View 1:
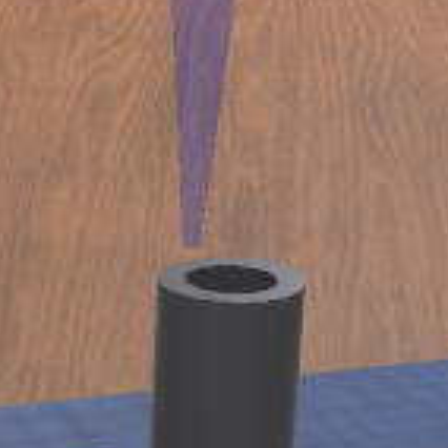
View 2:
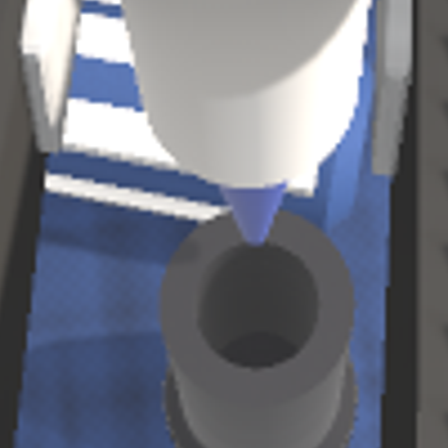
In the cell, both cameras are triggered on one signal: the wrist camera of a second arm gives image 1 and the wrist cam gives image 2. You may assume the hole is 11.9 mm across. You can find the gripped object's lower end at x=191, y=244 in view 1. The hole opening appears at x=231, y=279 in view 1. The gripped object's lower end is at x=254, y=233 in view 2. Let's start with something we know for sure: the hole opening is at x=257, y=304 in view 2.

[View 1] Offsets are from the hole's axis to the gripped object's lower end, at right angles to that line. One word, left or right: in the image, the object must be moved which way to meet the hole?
right
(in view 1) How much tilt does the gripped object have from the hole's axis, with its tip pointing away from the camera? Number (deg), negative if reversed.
0
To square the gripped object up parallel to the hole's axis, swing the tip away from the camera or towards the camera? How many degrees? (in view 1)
0°
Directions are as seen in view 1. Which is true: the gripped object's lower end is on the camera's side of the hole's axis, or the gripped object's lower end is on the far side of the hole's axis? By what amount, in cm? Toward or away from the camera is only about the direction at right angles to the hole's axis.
0.17 cm to the camera's side
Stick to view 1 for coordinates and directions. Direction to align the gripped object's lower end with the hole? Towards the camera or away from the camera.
Away
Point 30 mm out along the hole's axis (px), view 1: x=245, y=40
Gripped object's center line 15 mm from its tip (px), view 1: x=197, y=126
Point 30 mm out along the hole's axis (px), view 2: x=254, y=231
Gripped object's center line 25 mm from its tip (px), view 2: x=252, y=163
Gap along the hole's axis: 0.48 cm
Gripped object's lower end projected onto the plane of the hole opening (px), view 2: x=255, y=245
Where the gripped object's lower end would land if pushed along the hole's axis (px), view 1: x=189, y=281
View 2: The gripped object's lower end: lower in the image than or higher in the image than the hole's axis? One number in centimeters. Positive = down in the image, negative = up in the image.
-0.56
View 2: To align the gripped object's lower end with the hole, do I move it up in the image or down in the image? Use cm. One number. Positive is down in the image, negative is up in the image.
0.56
